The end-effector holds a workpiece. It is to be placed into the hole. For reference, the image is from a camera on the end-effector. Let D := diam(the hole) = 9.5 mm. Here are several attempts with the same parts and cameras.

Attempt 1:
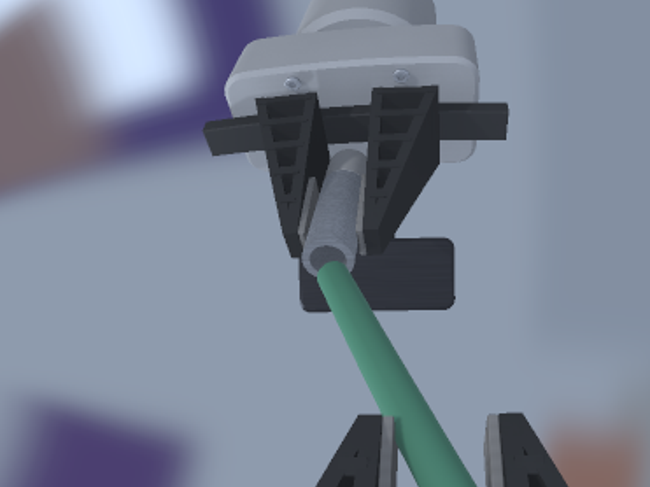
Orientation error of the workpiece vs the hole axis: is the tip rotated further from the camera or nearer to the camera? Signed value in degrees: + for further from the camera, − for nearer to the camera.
16.3
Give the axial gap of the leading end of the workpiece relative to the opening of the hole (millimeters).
5.2

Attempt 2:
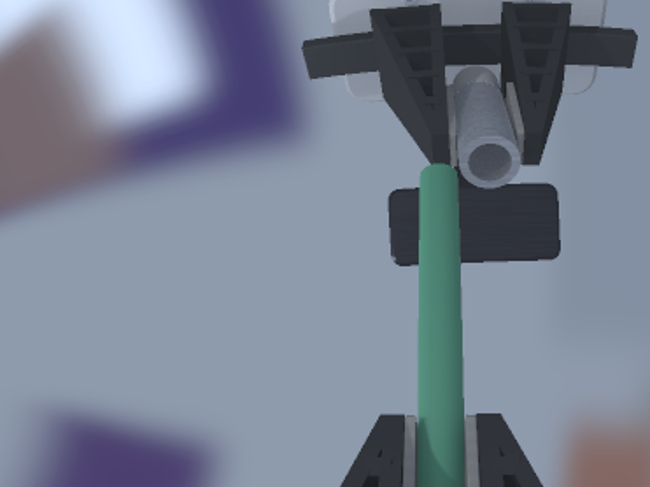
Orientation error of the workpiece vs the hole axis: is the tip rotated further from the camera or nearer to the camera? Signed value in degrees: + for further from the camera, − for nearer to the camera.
-19.3
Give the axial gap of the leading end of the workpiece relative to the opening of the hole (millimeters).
4.1

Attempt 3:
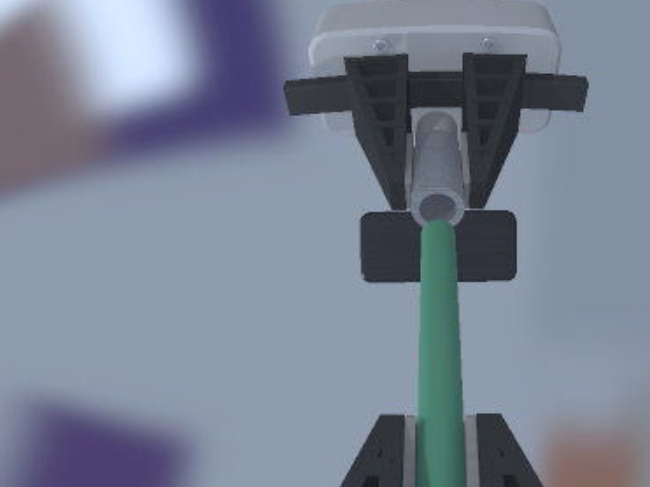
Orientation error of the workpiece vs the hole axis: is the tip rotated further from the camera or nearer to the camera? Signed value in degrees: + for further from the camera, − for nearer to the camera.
0.0
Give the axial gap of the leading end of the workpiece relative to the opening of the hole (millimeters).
10.4

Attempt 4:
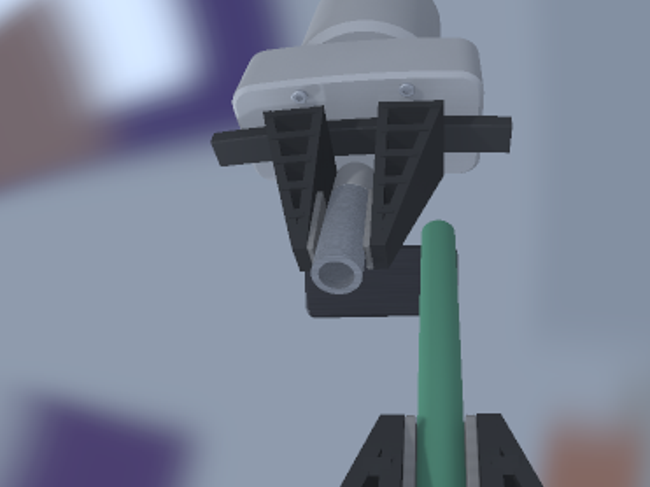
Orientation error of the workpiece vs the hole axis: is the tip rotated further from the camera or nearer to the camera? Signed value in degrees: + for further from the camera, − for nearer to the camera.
0.6
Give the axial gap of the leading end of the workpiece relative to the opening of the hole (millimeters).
0.5

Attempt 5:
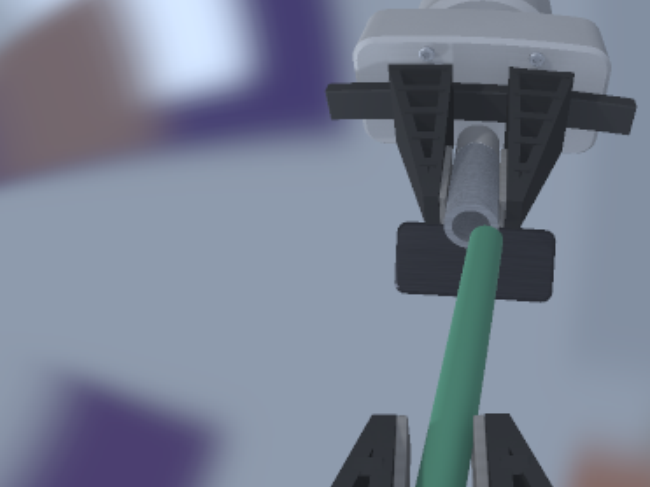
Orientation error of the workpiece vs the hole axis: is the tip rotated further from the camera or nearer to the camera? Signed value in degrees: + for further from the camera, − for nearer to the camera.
0.0
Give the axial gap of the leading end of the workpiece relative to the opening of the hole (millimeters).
4.9

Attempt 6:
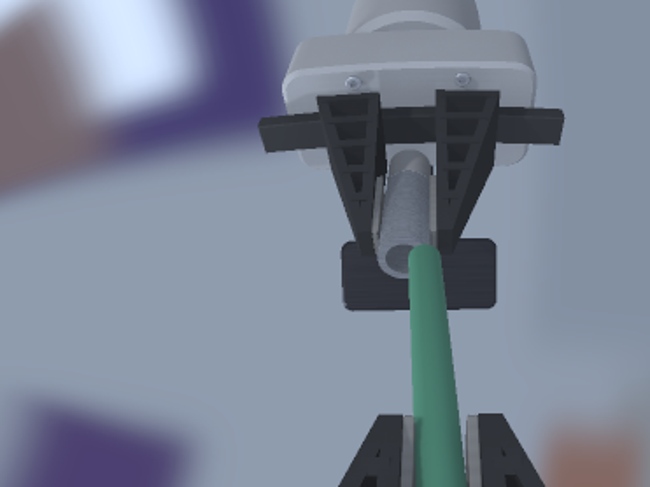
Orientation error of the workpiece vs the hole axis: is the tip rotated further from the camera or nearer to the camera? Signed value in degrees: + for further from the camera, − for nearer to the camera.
7.8
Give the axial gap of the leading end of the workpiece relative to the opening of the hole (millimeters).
3.3

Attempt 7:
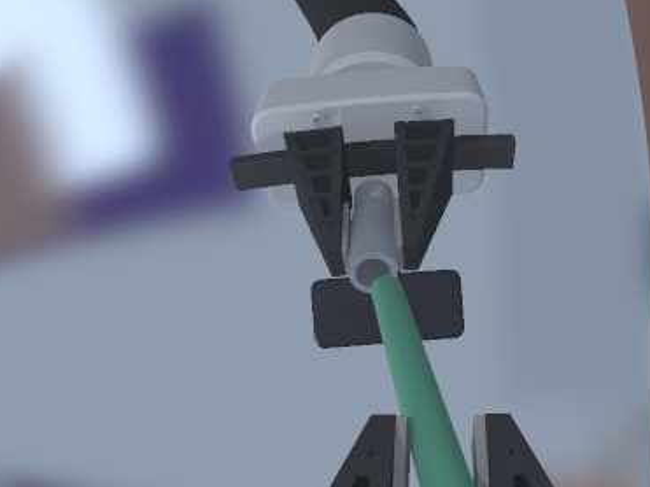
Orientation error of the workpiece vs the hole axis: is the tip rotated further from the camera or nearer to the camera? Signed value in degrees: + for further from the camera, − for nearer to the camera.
9.9
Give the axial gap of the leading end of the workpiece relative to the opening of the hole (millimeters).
9.4

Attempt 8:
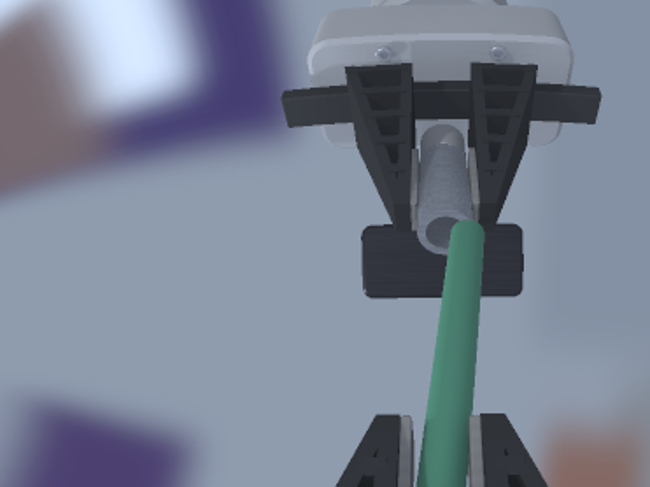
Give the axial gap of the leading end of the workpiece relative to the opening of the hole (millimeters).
0.6
